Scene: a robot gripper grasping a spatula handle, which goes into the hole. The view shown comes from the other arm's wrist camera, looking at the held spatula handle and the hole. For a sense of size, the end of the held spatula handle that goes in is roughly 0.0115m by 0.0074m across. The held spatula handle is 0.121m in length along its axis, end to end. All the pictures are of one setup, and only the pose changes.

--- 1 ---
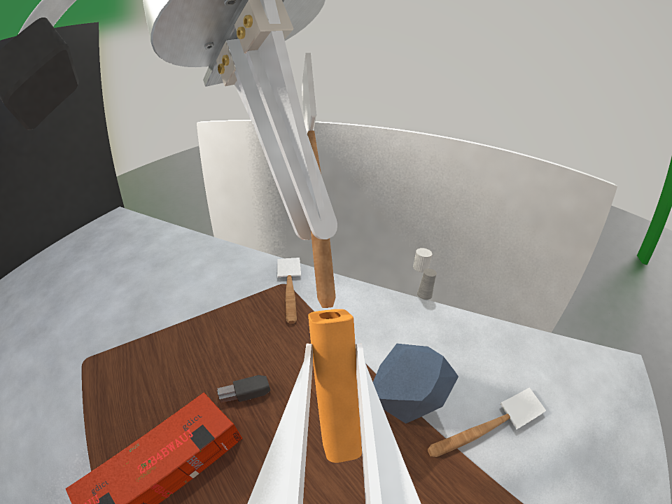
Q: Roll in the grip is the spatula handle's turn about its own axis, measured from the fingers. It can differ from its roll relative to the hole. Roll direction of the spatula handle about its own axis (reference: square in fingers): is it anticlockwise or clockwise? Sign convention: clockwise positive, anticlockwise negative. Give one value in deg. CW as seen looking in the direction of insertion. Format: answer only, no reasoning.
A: 25

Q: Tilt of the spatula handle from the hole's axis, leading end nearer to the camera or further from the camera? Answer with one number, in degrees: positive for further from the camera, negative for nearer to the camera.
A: -7

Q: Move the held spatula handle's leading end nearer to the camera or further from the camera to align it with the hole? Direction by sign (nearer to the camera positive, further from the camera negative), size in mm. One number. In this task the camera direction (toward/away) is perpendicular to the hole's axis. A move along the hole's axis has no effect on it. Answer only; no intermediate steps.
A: 1.8

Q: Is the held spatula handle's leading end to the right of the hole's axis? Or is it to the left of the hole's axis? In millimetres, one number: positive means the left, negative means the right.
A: 0.7
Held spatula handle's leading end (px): (327, 307)
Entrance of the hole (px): (329, 315)
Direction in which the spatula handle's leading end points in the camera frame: [0.10, 0.99, -0.09]
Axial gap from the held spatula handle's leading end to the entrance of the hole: 3.2 mm

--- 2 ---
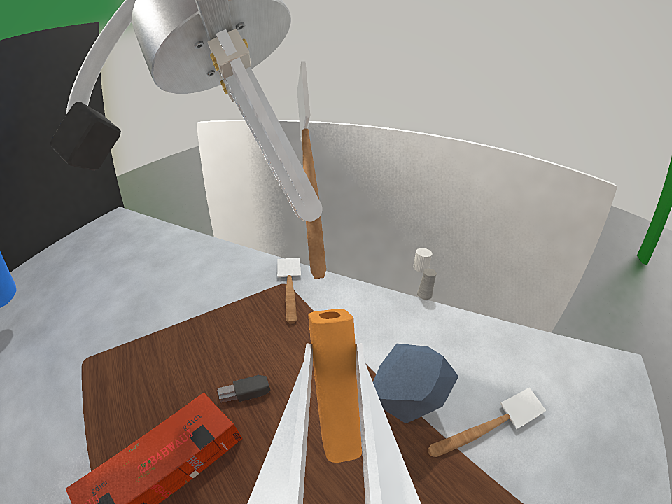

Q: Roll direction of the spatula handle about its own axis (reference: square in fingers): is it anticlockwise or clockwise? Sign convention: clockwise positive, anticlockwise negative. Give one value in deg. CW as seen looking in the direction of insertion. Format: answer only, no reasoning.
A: 0

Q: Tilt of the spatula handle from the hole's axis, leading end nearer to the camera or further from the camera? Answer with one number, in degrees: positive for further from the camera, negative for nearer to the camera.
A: -7

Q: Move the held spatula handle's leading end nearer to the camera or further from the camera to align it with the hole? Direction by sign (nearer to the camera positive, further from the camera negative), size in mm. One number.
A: 23.4

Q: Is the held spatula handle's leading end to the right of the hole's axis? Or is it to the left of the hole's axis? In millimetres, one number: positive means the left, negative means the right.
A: 3.3
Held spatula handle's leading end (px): (319, 278)
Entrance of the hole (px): (329, 315)
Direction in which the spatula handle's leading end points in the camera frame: [0.11, 0.99, -0.09]
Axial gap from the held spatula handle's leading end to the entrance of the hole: 13.3 mm

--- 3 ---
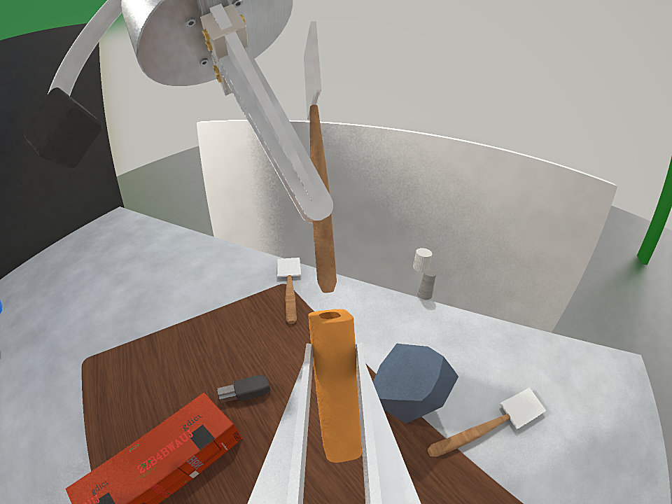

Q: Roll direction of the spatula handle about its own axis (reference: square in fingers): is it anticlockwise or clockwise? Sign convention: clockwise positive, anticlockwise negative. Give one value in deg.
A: 0

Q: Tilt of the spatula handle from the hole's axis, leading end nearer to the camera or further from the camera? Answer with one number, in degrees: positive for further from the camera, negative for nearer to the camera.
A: 0

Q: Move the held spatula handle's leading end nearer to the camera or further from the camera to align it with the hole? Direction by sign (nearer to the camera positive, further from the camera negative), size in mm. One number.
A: 0.0

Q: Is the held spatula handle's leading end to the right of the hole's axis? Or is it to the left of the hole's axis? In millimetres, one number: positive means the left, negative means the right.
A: 0.0
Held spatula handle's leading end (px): (327, 291)
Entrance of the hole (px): (329, 315)
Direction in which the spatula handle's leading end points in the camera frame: [0.08, 1.00, 0.04]
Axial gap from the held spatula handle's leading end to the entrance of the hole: 10.3 mm

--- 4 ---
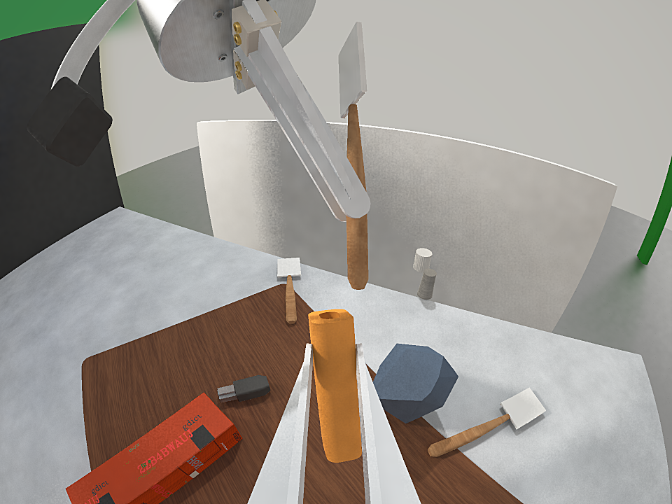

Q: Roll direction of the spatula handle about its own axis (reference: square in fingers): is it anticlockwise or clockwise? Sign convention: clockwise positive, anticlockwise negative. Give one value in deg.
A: 0

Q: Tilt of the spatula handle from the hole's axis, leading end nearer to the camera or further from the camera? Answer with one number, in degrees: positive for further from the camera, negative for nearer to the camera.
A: 0

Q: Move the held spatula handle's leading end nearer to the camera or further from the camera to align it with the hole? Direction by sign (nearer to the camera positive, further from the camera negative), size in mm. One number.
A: 2.3

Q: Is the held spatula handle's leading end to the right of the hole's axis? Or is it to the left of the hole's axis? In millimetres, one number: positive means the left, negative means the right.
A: -12.8
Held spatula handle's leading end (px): (358, 288)
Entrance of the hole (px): (329, 315)
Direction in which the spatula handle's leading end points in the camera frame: [0.02, 1.00, 0.04]
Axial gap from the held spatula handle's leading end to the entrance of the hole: 10.2 mm

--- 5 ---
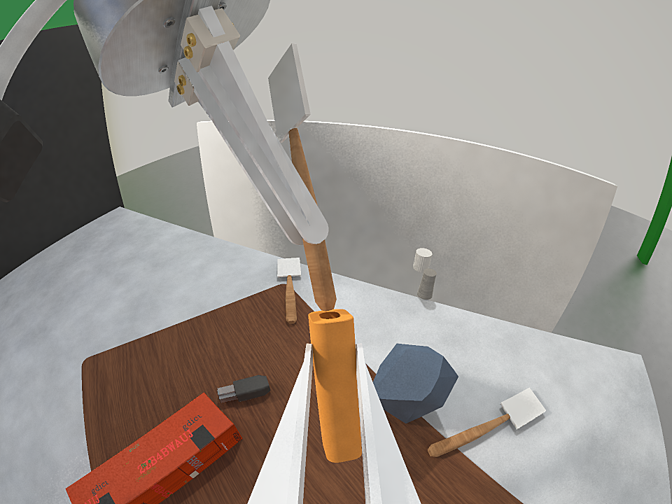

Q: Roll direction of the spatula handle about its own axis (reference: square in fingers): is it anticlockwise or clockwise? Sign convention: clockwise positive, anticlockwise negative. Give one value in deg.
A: 0

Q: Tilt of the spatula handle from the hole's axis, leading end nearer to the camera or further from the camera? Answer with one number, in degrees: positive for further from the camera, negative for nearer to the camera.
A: 0

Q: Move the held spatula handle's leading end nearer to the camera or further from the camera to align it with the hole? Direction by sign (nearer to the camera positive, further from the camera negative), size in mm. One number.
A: 3.6

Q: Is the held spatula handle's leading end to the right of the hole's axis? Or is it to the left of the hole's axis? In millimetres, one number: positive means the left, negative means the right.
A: 0.7
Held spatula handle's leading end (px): (327, 309)
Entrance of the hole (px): (329, 315)
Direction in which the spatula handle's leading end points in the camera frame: [0.19, 0.98, 0.03]
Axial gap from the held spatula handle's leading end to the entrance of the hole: 1.9 mm
